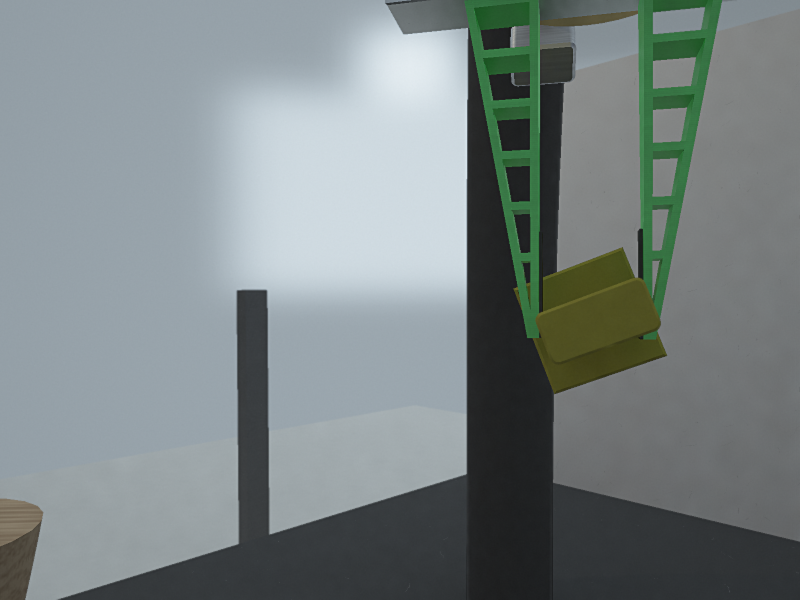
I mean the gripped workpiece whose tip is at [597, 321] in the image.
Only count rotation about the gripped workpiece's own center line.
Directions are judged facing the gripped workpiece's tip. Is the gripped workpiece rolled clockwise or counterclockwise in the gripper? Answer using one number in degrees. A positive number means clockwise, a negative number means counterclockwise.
-21
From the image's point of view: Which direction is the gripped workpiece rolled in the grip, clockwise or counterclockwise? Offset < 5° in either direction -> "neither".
counterclockwise
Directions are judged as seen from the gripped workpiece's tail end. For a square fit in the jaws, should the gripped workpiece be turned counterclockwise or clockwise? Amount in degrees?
counterclockwise, 21°
